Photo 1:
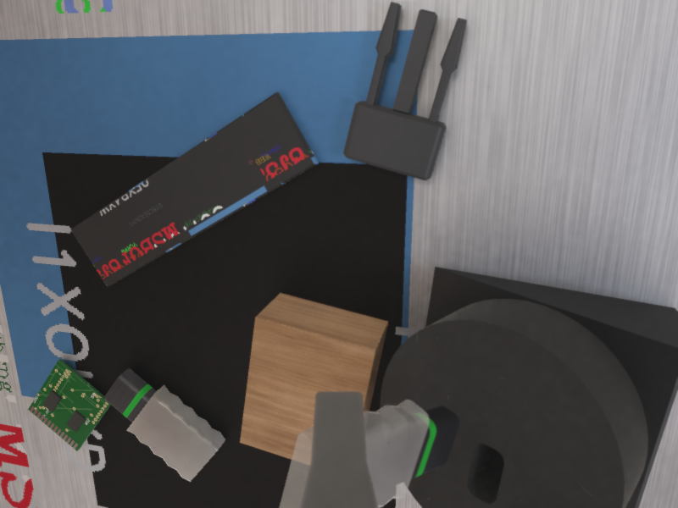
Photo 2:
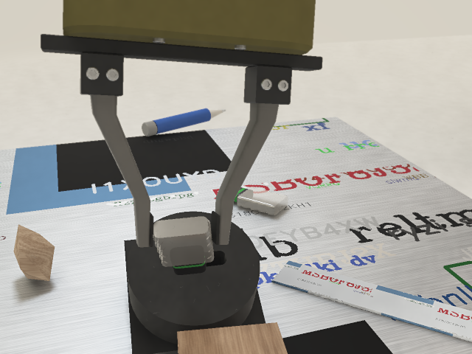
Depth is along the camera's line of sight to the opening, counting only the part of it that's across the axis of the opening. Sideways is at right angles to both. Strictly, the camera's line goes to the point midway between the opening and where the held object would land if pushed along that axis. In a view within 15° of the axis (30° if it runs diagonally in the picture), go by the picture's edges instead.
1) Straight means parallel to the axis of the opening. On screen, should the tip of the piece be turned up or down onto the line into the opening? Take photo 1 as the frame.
up
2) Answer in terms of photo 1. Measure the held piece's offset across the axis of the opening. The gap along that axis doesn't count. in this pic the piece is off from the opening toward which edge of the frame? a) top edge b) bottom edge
a
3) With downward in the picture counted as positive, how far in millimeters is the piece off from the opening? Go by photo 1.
-15 mm
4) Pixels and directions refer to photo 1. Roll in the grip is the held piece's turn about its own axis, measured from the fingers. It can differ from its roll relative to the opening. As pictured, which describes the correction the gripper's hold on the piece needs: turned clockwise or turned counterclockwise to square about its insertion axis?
It needs to be turned counterclockwise.
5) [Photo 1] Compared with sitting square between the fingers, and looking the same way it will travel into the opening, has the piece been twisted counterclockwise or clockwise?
clockwise
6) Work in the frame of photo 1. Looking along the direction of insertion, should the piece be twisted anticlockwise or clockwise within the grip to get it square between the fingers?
anticlockwise
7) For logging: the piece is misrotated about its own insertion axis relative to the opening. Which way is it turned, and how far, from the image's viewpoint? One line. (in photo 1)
clockwise 4 degrees
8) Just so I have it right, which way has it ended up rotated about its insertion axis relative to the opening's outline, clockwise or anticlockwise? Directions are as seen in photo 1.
Clockwise
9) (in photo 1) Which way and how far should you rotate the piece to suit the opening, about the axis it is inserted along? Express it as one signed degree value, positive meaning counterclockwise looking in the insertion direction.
+4°
